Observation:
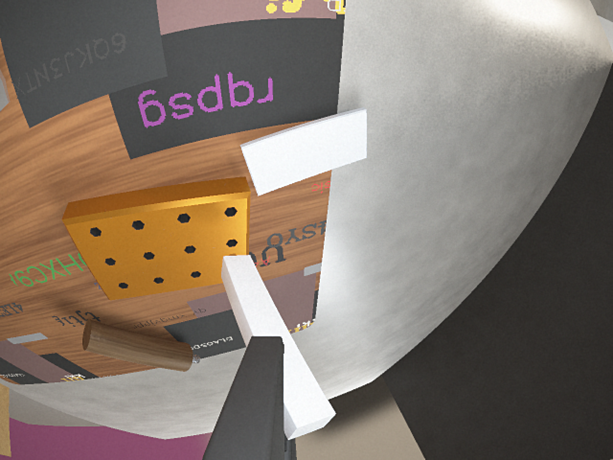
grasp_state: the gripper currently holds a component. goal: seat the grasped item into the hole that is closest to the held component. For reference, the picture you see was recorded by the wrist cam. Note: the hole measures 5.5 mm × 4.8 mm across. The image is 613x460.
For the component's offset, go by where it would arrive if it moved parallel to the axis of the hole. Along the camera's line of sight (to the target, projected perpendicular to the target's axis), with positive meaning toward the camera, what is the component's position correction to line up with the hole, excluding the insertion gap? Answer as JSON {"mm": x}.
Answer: {"mm": -3.8}
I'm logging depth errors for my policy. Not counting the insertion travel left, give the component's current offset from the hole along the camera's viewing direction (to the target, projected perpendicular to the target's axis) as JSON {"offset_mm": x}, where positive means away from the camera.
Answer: {"offset_mm": -3.8}
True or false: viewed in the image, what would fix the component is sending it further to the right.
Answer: True
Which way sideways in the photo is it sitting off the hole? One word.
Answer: left
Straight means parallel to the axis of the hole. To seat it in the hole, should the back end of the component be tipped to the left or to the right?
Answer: left
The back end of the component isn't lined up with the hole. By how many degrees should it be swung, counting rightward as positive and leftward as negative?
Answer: -5°
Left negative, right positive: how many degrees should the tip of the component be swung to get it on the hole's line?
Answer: 5°
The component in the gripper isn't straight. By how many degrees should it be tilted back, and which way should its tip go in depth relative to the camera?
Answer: 11°, tip toward the camera
